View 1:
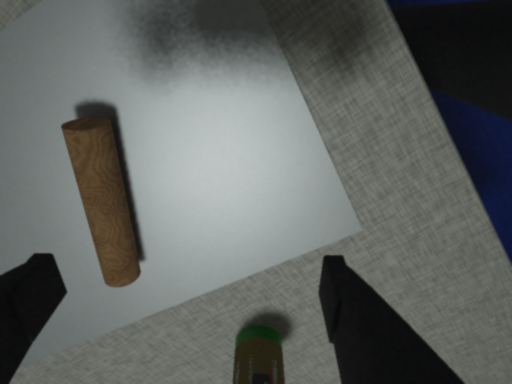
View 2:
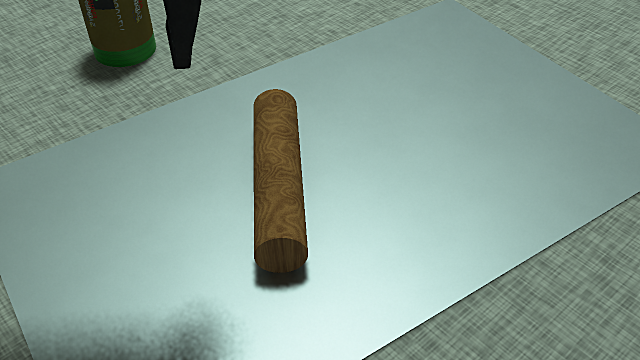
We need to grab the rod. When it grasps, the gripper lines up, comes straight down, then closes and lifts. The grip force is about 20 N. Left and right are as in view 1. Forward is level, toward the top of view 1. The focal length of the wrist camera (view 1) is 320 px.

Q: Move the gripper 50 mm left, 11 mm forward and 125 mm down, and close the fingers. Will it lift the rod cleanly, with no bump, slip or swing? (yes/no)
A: no

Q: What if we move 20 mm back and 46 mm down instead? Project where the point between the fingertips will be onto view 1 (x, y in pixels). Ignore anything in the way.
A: (209, 242)

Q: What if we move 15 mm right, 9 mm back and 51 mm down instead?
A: (237, 220)

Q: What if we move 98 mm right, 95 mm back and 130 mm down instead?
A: (337, 251)

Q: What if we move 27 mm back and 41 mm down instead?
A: (209, 258)

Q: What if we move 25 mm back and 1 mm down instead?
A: (197, 316)

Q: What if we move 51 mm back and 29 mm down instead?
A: (209, 307)

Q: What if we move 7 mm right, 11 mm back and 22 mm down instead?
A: (216, 257)
